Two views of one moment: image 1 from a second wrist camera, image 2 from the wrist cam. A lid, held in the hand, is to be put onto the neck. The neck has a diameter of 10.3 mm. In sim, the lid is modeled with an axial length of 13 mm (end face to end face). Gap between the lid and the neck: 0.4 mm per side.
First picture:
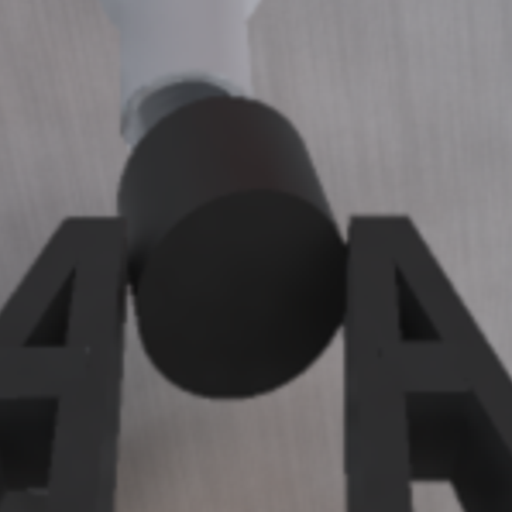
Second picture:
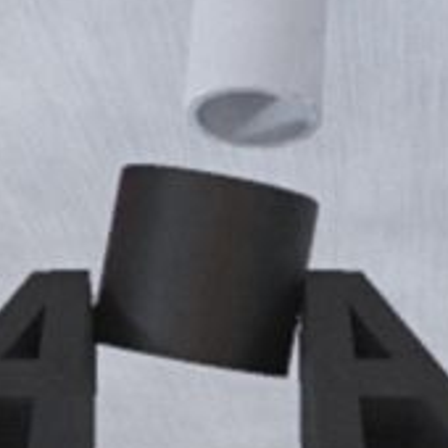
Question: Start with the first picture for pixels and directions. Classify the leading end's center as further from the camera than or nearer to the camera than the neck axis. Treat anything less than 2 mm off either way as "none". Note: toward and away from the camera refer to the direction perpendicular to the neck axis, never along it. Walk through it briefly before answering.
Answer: The first picture: leading end at [215, 188], neck at [187, 121]
The second picture: leading end at [221, 183], neck at [252, 119]
Let g be the gap along the axis, d the offset away from the first picture's camera, and s the offset to the right in the first picture
s ≈ 1.8 mm
In the first picture it looks 4.7 mm out along the axis: 0.74 g + 0.67 d - 0.01 s = 4.7
In the second picture it looks 4.8 mm out along the axis: 0.89 g - 0.46 d + 0.02 s = 4.8
Solving: g = 5.7 mm, d = 0.7 mm
Answer: none
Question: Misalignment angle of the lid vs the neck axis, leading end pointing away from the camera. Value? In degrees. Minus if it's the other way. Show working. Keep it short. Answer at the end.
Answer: If it were straight, the lid would be seen about 50° from end-on
It's seen about 32° from end-on
Its rear end leans 50 - 32 = 18° nearer to the camera, so its leading end points further from the camera
Answer: 18
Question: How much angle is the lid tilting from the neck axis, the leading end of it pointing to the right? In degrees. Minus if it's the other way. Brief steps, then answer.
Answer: Leading end at [215, 188]
10 mm back along its center line: [238, 269]
If it were straight, that would be at [222, 312]
The difference has a component of 18.0 px to the right
At about 14.83 px/mm, that's 18.0 / 14.83 = 1.2 mm
Its rear end leans asin(1.2 / 10) = 7° that way, so its leading end points to the left
Answer: -7
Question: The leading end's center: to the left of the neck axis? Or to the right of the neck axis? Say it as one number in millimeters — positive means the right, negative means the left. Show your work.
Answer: Leading end at [215, 188], neck at [187, 121]
Gap along the axis ≈ 5.7 mm
Pushed straight on, it lands at [211, 126]
Its miss has a component of 24.1 px to the right
Scale that way ≈ 13.11 px/mm
Offset = 24.1 / 13.11 = 1.8 mm
Answer: 1.8
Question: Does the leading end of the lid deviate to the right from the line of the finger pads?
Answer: no
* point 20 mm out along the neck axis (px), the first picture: [197, 368]
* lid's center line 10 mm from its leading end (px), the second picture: [195, 320]
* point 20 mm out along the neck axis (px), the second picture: [232, 378]
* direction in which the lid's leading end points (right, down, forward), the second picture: [0.18, -0.98, 0.05]
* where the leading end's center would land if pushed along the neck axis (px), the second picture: [227, 113]
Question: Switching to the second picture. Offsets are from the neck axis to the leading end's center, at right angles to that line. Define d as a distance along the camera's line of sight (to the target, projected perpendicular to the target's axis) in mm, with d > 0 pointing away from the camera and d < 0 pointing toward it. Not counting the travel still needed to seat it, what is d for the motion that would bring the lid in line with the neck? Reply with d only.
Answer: 0.6
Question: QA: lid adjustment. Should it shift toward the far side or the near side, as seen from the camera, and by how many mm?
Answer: Far side, 0.6 mm
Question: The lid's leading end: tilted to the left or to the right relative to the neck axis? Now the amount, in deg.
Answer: right, 6 deg
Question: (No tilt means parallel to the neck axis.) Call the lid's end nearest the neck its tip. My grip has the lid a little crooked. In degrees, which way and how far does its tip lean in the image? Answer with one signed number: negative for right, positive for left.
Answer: -6°
